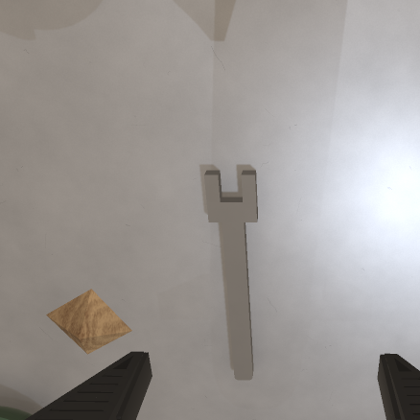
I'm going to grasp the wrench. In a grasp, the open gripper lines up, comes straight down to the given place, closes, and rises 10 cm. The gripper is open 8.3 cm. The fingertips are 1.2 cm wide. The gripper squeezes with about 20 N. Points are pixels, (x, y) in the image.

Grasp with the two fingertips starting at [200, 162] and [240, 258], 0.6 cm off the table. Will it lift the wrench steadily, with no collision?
No
